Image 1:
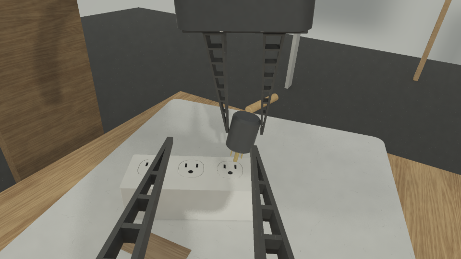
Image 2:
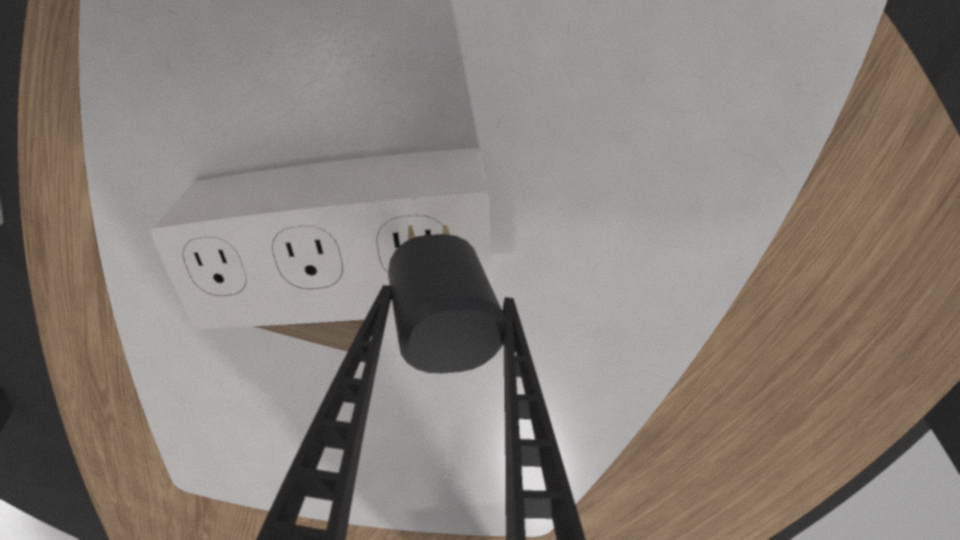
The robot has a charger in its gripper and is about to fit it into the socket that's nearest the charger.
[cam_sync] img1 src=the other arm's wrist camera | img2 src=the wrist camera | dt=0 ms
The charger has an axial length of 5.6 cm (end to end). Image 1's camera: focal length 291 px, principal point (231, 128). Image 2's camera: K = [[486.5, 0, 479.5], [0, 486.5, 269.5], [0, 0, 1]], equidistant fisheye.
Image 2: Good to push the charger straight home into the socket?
Not yet. Swing the charger's rear end 9 degrees left and 4 degrees to the far side, pivoting on its tip. Turn it 9 degrees counterclockwise, as seen from its rear end. Move the charger 4.6 mm left and 9.0 mm to the far side. Then slide it straight in.
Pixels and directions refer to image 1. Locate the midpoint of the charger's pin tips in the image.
(235, 158)
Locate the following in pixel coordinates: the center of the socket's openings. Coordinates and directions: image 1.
(230, 169)
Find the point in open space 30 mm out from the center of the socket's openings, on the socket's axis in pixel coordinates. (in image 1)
(231, 148)
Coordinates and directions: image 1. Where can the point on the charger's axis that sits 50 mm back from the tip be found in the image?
(246, 121)
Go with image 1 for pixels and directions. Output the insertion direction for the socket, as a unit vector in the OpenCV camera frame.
[-0.06, 0.85, 0.53]
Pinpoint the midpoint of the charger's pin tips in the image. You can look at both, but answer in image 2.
(426, 244)
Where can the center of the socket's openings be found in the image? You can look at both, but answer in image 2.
(414, 249)
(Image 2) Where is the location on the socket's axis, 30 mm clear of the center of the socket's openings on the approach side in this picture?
(410, 297)
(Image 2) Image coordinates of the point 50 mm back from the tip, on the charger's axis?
(451, 330)
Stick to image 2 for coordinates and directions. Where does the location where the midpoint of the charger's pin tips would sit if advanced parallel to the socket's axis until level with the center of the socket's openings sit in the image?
(426, 230)
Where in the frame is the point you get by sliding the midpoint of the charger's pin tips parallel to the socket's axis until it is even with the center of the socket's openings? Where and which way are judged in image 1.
(235, 165)
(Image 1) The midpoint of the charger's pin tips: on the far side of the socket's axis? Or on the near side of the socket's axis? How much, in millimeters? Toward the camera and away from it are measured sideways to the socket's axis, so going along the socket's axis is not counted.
Far side, 8.7 mm
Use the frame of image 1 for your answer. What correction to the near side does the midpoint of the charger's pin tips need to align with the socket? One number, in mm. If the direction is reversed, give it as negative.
8.7
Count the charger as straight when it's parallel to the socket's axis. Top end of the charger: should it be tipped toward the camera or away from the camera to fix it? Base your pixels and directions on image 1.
toward
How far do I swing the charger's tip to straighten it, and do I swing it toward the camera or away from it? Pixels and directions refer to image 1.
3°, away from the camera
